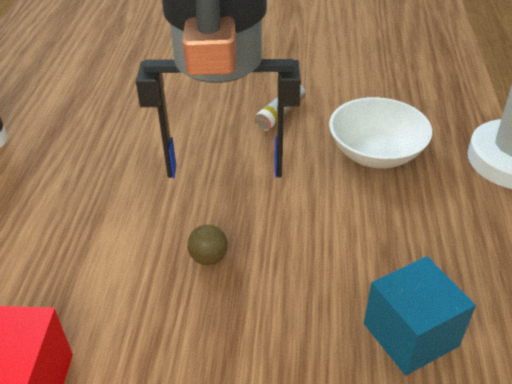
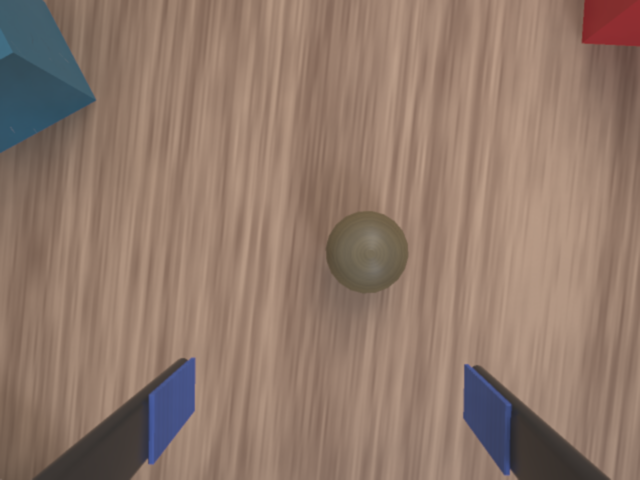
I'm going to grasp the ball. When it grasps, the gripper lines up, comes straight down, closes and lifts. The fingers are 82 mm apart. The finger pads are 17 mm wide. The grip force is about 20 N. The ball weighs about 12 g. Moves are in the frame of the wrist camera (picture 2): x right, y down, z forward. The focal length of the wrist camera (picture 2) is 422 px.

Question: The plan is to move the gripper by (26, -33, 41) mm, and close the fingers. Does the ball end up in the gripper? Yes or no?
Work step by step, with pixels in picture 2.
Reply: Open fingertips: (288, 268) and (493, 272)
Their height above the table: 20 mm
Way in: clear.
The fingers overlap it by 13 mm from their tips.
Width at the pads: 32 mm
Once gripped, the pads press on it about 10° from head-on.
Weight: about 12 g
Center of mass: (366, 252), 7 mm horizontally from the middle of where it's gripped
The pads can hold that.
Answer: Yes
